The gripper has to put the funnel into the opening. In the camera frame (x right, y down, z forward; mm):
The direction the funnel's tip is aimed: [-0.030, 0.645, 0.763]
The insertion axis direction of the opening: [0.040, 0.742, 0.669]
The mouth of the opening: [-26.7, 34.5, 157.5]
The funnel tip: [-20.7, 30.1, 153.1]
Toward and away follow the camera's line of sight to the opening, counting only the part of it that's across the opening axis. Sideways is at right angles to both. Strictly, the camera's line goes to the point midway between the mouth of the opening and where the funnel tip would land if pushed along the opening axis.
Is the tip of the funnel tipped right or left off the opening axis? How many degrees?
2° left
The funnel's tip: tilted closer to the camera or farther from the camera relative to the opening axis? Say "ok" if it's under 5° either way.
farther
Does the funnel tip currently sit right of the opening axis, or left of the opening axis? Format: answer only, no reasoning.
right
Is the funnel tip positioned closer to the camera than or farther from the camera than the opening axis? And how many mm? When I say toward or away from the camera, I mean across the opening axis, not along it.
2 mm closer
